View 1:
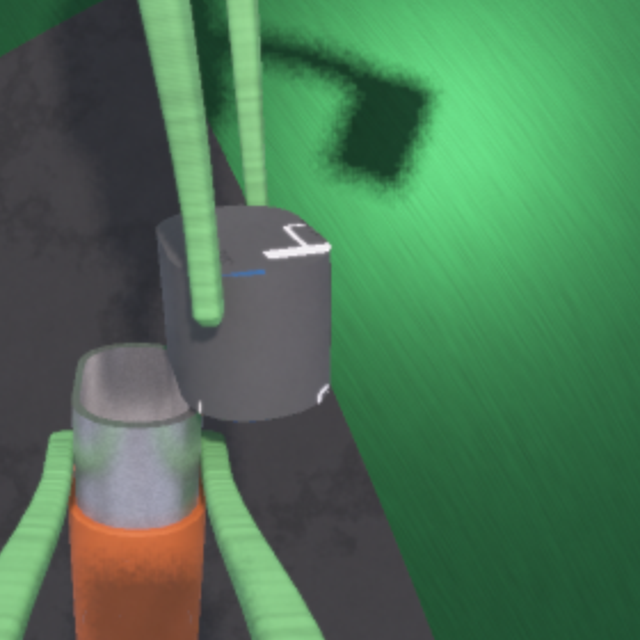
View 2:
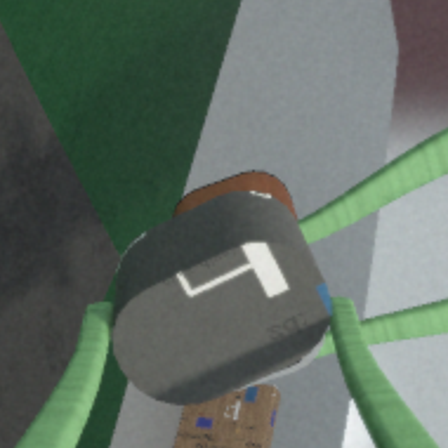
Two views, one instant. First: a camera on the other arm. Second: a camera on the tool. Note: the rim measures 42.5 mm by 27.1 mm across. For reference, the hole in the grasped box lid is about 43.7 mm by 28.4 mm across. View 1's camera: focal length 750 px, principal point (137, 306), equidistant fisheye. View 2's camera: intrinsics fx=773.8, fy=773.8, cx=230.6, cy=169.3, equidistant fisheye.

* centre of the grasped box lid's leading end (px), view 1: (245, 366)
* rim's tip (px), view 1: (137, 380)
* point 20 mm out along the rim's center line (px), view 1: (137, 293)
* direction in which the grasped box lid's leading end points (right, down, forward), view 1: [0.10, 0.92, 0.38]
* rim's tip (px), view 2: (243, 340)
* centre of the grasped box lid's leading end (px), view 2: (211, 265)
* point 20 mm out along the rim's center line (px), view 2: (246, 379)
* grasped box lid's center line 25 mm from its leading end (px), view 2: (220, 317)
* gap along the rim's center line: 0.3 cm
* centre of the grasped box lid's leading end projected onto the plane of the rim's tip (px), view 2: (211, 260)
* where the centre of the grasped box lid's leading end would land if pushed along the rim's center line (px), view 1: (244, 379)

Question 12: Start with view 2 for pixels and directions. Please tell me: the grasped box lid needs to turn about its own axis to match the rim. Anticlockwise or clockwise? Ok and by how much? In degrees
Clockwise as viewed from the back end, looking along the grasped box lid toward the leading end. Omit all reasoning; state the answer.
clockwise, 6 degrees

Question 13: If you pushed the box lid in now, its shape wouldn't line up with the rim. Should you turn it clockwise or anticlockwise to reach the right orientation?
Turn it clockwise.

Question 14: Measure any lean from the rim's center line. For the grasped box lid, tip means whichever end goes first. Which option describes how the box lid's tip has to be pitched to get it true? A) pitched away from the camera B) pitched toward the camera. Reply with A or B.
A

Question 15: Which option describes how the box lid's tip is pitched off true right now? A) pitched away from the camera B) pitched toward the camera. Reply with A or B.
B

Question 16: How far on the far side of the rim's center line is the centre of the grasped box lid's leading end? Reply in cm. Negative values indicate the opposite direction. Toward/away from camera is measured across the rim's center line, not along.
-2.2

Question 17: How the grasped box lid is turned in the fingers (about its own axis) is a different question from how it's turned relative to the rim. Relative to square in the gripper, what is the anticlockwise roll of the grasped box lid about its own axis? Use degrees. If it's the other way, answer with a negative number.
25

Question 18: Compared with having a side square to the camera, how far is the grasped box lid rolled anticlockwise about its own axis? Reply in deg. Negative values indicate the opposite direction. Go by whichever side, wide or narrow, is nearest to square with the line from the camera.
17

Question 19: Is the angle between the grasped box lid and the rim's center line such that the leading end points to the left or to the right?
left

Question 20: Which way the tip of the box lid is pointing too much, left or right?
It points too much to the left.

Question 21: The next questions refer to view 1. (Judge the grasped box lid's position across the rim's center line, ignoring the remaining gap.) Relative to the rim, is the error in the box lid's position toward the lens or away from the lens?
Away from the lens

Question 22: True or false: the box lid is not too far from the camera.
False

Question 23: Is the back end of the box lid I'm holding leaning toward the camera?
Yes.
